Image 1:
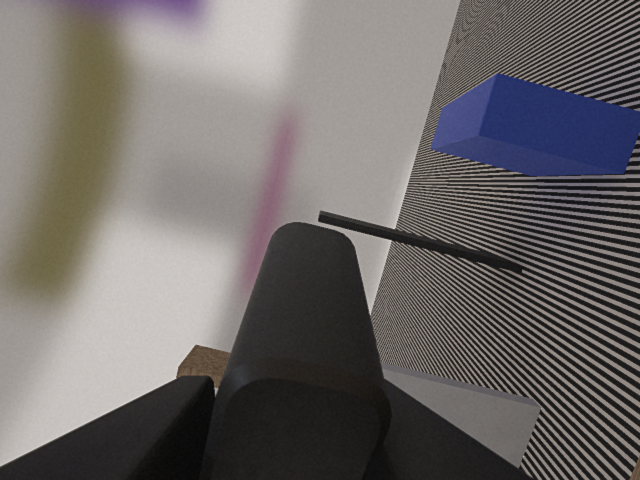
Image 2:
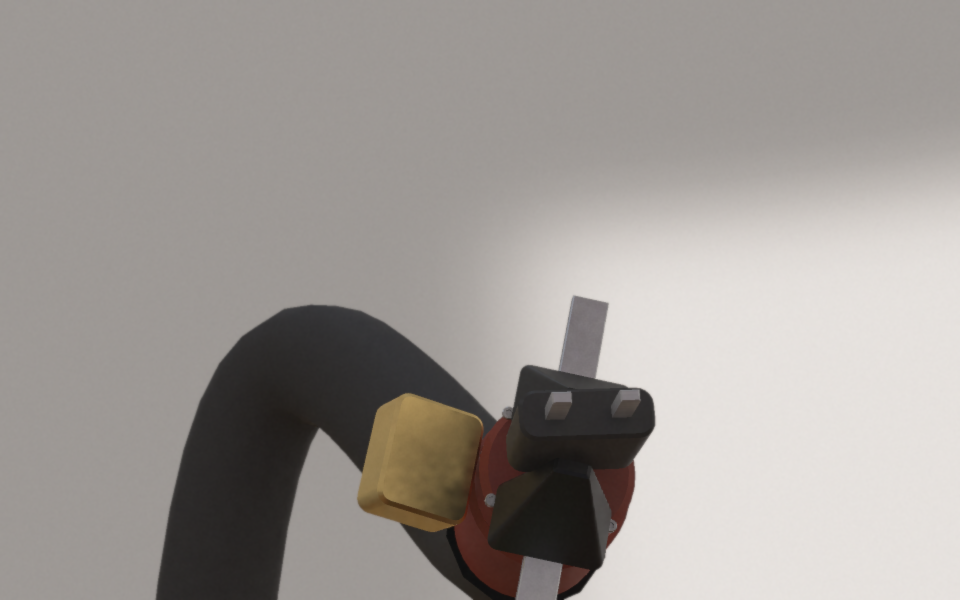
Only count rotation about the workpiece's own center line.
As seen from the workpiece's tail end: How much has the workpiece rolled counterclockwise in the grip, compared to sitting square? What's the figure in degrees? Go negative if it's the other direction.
-14

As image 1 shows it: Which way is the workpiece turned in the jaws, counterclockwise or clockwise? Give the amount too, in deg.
14° clockwise

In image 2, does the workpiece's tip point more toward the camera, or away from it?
Toward

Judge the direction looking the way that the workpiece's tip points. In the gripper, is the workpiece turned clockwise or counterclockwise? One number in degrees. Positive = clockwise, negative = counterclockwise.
14
